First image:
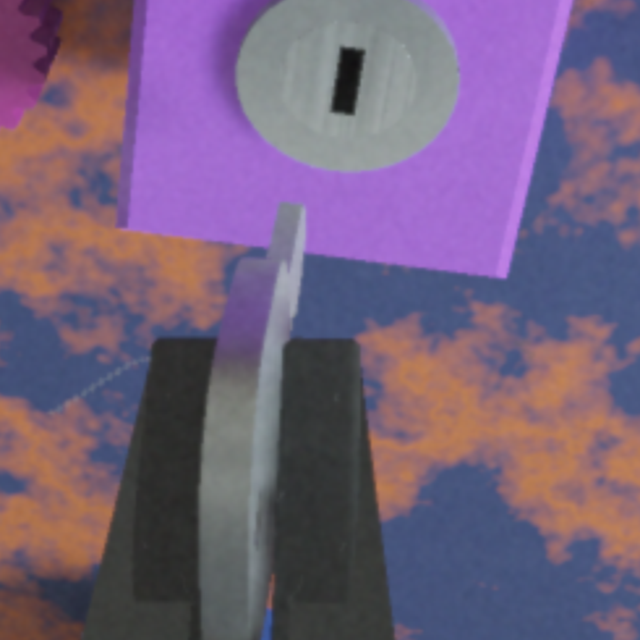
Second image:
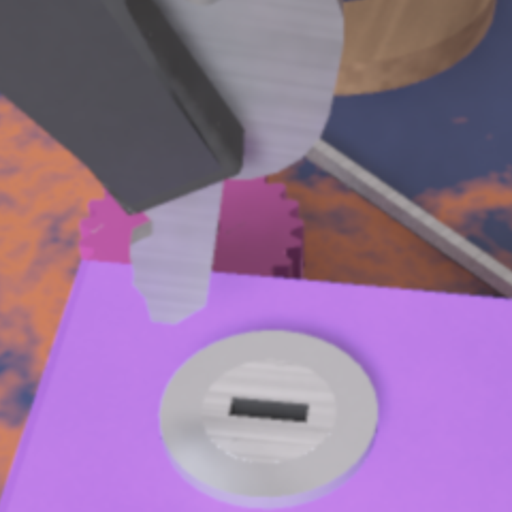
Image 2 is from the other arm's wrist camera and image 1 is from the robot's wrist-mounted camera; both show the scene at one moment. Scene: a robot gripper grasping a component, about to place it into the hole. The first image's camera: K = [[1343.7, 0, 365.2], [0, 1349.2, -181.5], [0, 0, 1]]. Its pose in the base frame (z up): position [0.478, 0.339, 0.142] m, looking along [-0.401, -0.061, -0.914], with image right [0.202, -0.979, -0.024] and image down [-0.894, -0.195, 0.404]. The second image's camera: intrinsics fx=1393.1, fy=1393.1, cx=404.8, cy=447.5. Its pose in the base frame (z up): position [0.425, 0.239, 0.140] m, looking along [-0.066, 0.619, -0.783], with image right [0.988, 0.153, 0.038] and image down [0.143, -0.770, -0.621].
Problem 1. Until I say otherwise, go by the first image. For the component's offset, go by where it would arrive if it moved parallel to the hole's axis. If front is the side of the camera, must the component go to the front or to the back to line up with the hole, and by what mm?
To the front, 10.4 mm.
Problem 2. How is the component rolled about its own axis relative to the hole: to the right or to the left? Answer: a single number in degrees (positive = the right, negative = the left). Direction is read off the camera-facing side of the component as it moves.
-7
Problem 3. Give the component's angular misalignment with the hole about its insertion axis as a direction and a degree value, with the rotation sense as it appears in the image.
anticlockwise 7 deg
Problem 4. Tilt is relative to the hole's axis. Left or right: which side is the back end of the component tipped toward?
Left
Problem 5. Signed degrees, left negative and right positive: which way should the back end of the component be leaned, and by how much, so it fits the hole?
+3°
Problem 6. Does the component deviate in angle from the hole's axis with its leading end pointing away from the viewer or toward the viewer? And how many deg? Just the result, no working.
10° away
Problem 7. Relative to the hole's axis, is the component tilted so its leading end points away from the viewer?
Yes
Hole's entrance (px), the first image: x=347, y=81
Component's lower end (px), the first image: x=294, y=222
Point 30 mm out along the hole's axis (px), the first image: x=333, y=304
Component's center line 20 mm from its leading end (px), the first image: x=268, y=353
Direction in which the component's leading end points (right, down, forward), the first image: [0.05, -0.24, 0.97]
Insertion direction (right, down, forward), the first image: [0.02, -0.40, 0.91]
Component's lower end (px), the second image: x=164, y=314
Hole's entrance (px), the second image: x=269, y=410
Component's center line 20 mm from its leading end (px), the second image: x=182, y=153
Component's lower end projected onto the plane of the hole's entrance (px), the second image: x=172, y=375
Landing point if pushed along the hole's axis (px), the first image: x=300, y=162
